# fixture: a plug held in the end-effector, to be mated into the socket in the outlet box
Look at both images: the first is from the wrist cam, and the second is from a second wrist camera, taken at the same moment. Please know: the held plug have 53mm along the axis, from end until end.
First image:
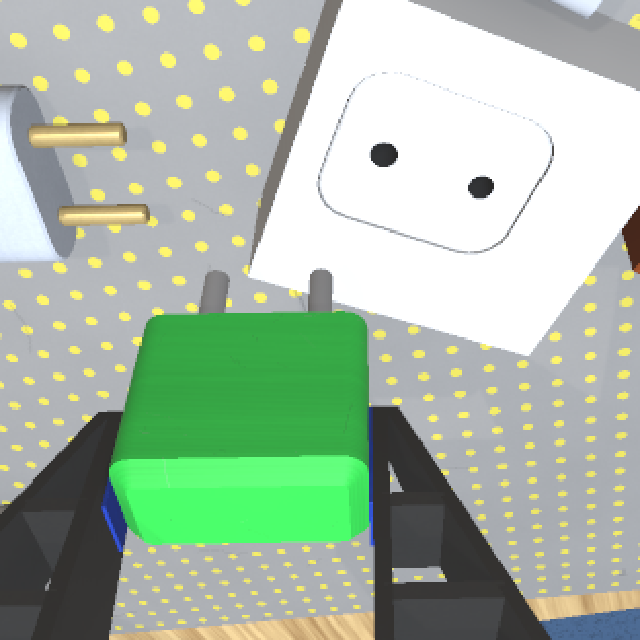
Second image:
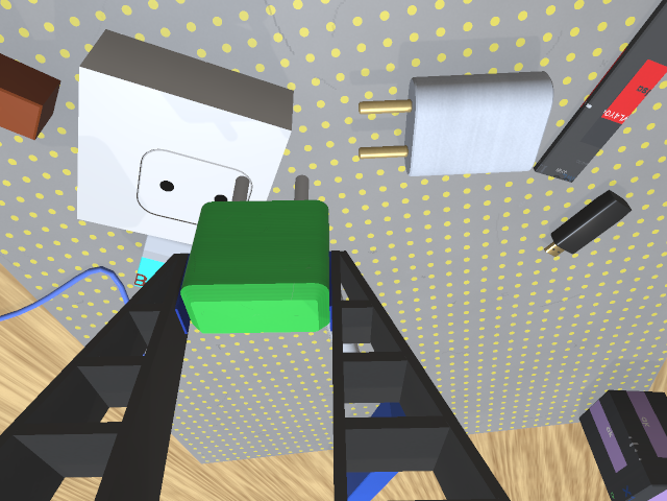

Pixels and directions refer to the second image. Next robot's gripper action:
Twist the plug 21° clockwise, as seen from its tail end. Move the plug 24.5 mm left and 22.2 mm away from the camera. Then slide it straight in.
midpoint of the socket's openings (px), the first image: (433, 171)
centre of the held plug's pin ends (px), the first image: (269, 276)
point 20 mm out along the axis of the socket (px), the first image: (437, 241)
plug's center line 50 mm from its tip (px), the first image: (244, 498)
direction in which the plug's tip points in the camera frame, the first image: [-0.01, -0.73, 0.68]
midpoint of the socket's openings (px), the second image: (194, 193)
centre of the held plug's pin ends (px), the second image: (272, 179)
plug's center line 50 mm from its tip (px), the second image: (258, 307)
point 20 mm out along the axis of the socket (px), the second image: (184, 232)
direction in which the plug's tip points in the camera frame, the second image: [-0.01, -0.73, 0.68]
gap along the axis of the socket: 11.9 mm
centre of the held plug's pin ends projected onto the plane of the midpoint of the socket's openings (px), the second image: (274, 157)
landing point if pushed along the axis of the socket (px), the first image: (275, 235)
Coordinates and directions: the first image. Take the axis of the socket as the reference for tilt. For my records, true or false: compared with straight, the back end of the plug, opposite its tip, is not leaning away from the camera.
True
